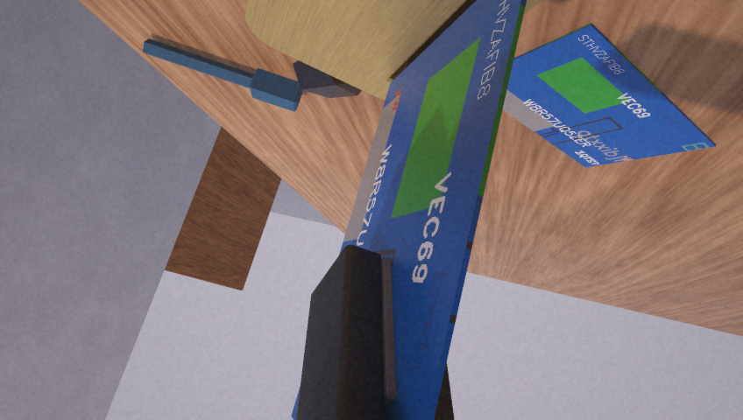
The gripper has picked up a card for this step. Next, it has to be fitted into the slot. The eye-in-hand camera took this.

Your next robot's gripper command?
It's lined up and straight, so guide it straight in.
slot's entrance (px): (448, 29)
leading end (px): (444, 32)
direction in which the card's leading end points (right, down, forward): [0.27, -0.93, 0.24]
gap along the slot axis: 1 mm
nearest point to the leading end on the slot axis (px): (447, 35)
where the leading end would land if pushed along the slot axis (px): (446, 27)
